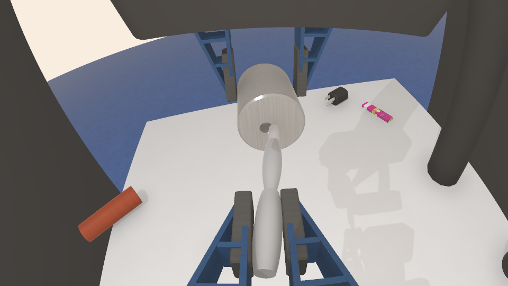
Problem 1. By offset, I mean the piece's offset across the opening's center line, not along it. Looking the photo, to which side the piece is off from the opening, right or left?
Right
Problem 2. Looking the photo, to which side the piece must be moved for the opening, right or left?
Left
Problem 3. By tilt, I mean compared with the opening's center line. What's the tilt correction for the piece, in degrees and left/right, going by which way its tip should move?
8° left
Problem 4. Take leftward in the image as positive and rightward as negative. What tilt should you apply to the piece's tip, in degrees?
8°
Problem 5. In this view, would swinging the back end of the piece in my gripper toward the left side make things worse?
Yes
